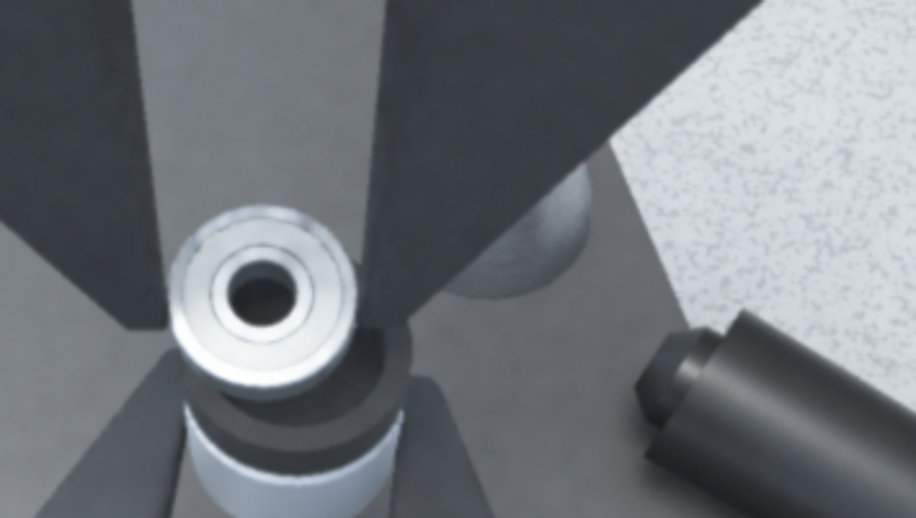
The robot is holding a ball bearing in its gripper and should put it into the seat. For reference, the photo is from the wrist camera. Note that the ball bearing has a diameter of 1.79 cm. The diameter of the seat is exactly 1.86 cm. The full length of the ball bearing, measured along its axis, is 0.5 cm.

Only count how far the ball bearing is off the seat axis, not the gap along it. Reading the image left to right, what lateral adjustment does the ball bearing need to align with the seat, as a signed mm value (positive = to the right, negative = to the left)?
+3.2 mm

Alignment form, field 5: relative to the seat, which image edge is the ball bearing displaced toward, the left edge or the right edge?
Left edge

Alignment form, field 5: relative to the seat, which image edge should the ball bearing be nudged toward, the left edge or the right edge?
Right edge

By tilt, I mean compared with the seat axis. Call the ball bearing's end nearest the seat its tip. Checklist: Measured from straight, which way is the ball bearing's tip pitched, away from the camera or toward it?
The tip is pitched 13.3° away from the camera.

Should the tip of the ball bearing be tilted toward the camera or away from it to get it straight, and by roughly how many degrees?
Toward the camera, 13.3°
